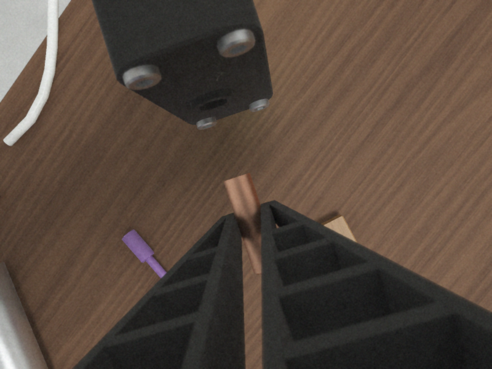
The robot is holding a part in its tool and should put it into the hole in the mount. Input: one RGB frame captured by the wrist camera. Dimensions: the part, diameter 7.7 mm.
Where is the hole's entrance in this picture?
(213, 104)
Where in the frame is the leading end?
(236, 177)
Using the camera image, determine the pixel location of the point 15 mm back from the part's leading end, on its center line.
(253, 228)
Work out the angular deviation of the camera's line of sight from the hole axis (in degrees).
76
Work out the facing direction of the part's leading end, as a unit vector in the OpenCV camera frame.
[-0.32, -0.95, -0.04]
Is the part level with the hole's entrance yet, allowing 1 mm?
No
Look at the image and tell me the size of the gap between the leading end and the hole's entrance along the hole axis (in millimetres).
20
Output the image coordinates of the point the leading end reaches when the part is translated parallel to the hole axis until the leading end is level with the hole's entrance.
(214, 106)
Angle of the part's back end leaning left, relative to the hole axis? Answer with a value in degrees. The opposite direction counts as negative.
-1
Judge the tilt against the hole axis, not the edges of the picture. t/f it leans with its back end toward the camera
false
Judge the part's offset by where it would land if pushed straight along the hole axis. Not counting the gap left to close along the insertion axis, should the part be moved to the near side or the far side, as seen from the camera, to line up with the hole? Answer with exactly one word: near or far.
near
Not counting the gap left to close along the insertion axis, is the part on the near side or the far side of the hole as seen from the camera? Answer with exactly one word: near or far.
far
